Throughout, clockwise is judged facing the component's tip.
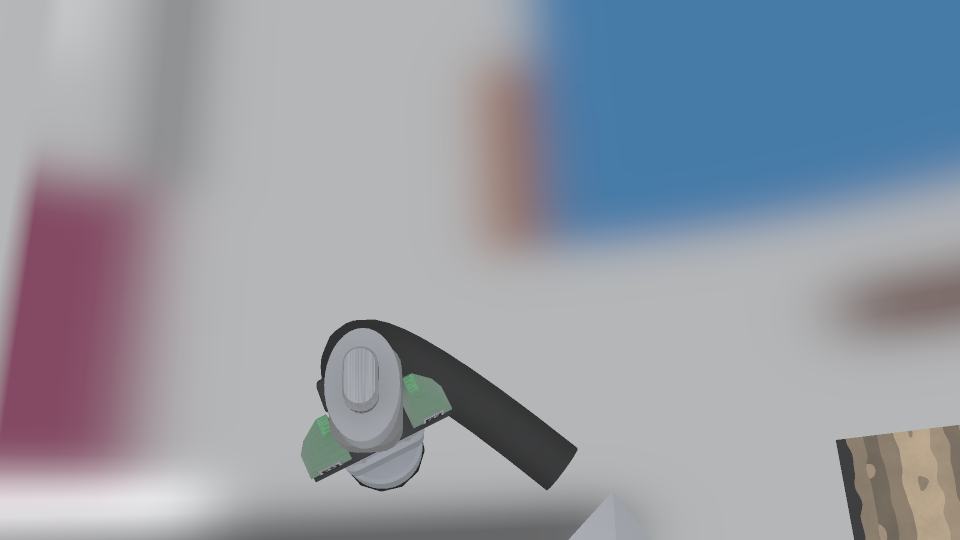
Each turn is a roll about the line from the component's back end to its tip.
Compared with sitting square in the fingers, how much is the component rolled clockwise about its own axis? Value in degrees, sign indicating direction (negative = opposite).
+25
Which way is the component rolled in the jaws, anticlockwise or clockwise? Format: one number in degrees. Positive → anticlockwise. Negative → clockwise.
-25
